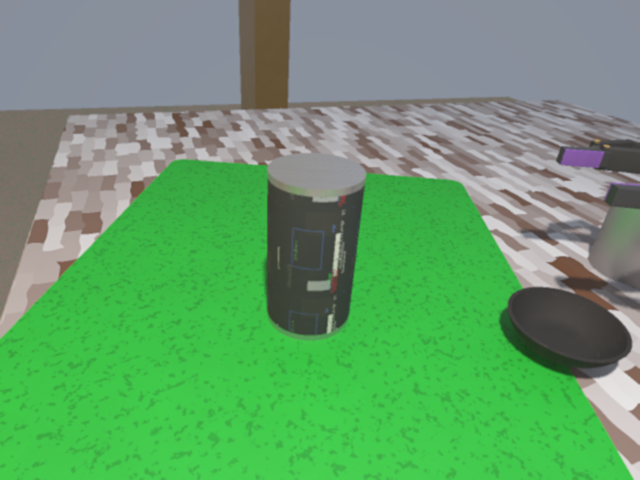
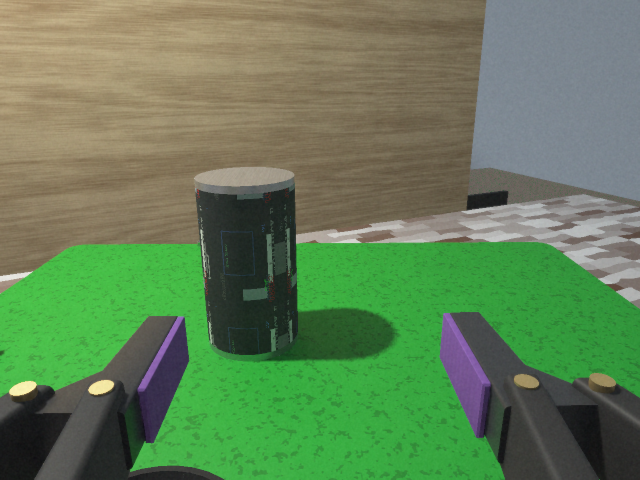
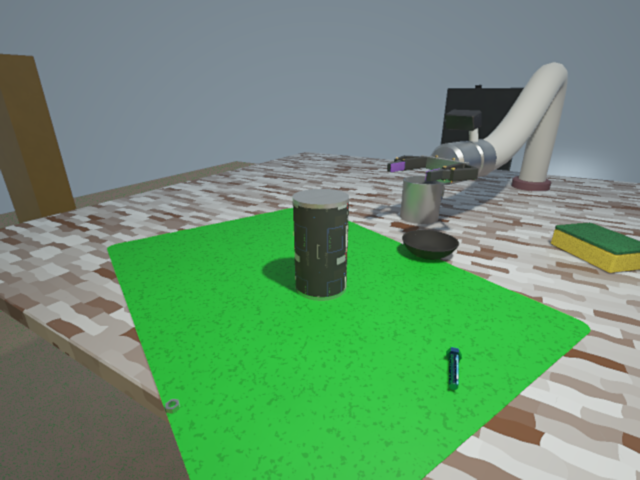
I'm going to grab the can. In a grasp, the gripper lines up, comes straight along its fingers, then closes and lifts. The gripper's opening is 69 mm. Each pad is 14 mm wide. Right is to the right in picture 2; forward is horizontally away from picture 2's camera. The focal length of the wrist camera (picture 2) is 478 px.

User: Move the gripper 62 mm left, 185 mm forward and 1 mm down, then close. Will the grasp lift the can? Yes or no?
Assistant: No

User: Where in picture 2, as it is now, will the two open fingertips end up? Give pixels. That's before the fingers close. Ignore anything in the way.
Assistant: (166, 190) and (275, 189)

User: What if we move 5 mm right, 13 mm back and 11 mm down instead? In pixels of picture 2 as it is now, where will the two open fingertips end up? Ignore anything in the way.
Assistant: (198, 405) and (470, 401)

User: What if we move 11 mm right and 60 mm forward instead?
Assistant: (255, 258) and (432, 256)

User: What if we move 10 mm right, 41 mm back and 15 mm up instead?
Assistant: (174, 381) and (556, 376)

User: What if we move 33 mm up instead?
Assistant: (174, 221) and (451, 218)

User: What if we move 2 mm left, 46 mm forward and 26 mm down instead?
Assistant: (221, 335) and (403, 333)

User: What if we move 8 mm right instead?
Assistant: (216, 338) and (470, 335)

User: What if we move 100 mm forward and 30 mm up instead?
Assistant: (239, 165) and (392, 163)
